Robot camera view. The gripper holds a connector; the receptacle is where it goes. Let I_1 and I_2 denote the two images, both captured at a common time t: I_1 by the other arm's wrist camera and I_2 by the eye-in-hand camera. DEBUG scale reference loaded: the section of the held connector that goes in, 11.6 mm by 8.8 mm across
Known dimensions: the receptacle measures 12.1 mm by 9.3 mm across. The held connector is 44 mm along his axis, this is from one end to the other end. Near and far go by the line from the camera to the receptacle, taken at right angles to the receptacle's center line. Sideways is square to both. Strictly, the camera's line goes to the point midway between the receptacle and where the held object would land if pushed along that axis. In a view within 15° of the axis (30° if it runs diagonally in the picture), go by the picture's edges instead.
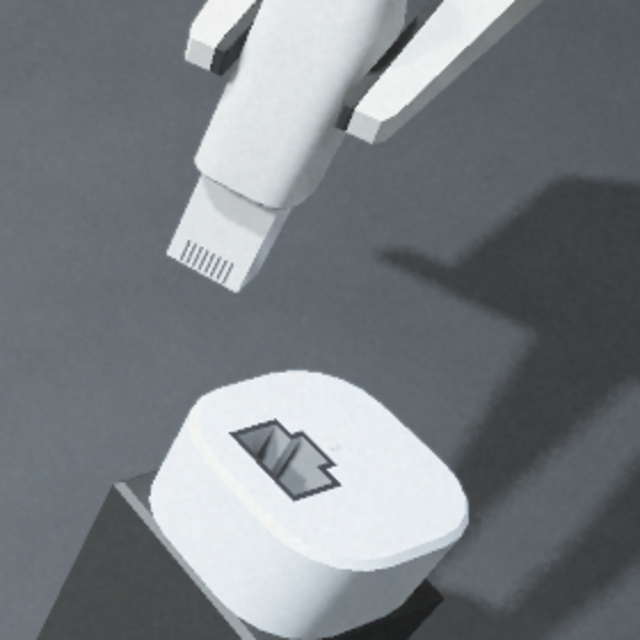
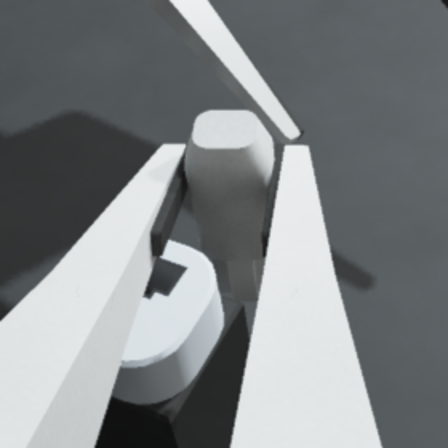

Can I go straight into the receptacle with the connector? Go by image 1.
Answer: Not yet. Turn the connector 23° clockwise, as seen from its back end. Move the connector 21.8 mm right and 16.4 mm toward the camera. Then push it straight in.
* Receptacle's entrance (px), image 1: [284, 459]
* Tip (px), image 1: [211, 265]
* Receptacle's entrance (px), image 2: [152, 272]
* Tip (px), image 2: [247, 280]
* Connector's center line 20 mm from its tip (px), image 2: [238, 219]
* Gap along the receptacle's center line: 13.4 mm
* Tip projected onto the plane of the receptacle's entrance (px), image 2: [252, 316]
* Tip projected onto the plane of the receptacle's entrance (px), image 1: [177, 335]
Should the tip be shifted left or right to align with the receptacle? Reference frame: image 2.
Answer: Left
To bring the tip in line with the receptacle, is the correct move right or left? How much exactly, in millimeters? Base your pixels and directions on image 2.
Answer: 19.9 mm left
